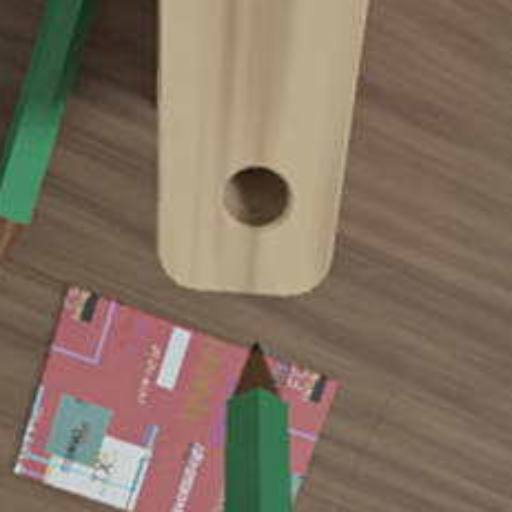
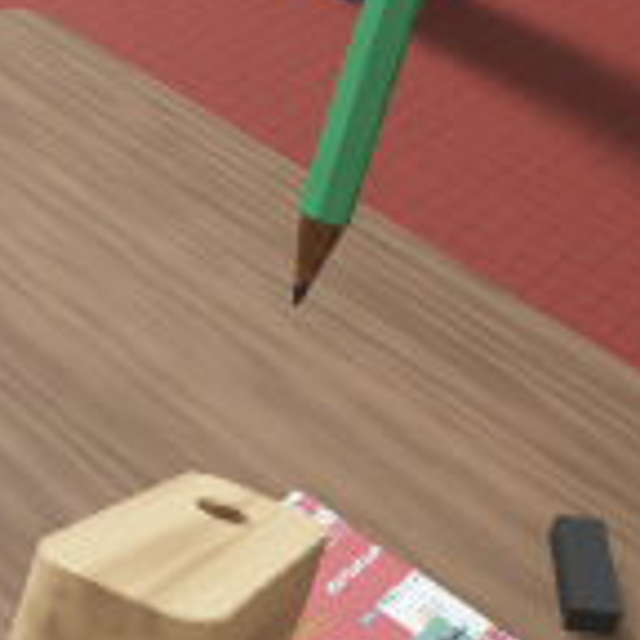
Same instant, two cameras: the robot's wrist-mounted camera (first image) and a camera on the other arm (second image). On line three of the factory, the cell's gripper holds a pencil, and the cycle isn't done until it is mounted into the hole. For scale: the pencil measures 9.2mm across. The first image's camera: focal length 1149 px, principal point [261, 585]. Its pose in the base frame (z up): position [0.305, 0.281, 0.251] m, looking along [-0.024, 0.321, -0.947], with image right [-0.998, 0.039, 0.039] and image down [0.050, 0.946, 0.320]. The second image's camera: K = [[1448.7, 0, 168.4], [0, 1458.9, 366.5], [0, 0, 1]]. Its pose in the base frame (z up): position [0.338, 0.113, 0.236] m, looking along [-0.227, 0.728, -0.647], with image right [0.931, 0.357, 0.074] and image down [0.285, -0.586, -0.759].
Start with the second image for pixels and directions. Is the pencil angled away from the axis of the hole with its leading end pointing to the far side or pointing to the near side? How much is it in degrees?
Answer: 0°
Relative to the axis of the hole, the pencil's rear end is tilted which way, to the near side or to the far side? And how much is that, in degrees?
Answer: 0°
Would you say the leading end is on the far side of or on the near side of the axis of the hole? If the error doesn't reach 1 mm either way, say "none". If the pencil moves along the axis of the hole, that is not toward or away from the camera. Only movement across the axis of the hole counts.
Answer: none
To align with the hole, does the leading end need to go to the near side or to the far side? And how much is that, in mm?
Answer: 0 mm
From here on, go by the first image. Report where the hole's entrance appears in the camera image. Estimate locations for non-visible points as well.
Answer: [255, 199]
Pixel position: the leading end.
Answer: [255, 344]
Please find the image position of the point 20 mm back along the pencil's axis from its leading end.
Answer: [256, 442]
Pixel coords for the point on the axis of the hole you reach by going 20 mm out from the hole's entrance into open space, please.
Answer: [255, 273]
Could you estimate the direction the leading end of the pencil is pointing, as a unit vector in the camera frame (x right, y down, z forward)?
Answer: [-0.01, -0.76, 0.65]
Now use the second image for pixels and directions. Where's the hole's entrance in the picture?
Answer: [228, 511]
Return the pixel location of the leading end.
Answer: [295, 304]
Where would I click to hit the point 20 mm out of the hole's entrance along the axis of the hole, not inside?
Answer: [264, 401]
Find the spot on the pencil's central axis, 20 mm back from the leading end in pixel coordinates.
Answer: [333, 187]
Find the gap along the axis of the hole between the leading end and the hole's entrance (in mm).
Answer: 37
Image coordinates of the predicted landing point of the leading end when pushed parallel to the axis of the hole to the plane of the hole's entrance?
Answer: [227, 511]
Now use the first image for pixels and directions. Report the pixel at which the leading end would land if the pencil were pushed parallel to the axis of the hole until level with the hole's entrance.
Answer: [256, 199]
